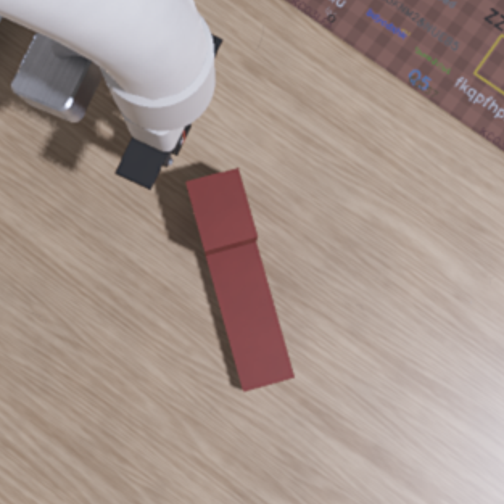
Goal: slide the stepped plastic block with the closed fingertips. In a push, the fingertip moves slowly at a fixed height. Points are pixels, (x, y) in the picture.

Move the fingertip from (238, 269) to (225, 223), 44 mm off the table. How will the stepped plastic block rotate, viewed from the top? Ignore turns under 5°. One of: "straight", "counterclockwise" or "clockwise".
straight
